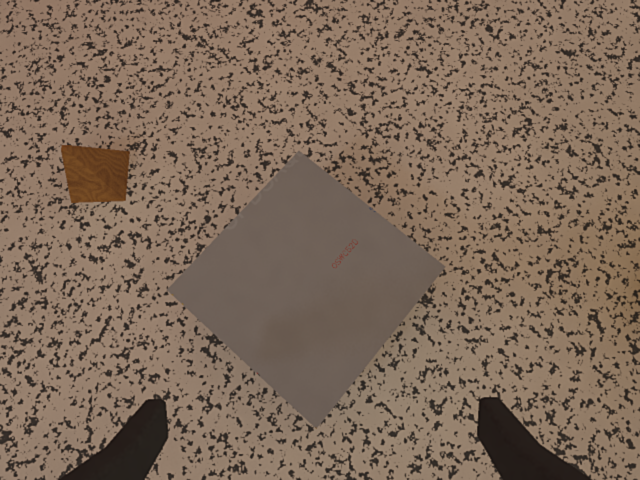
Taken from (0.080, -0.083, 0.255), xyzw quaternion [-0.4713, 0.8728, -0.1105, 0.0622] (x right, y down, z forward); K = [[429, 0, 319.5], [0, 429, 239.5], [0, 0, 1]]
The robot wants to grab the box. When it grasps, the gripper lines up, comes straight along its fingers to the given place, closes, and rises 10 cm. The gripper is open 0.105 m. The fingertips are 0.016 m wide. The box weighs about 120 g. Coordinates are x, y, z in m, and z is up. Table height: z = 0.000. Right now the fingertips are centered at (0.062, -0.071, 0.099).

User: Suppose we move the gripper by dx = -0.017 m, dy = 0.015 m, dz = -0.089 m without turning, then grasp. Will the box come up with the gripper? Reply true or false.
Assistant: false

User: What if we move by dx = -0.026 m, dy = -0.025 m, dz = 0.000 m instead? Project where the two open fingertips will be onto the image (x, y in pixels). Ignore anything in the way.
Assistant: (270, 444) and (585, 442)

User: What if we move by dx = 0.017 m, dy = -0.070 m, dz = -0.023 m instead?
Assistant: (314, 278) and (564, 276)

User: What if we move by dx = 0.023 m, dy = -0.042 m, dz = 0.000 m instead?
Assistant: (238, 295) and (528, 293)

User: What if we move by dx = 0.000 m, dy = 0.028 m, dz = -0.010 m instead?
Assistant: (107, 462) and (405, 460)
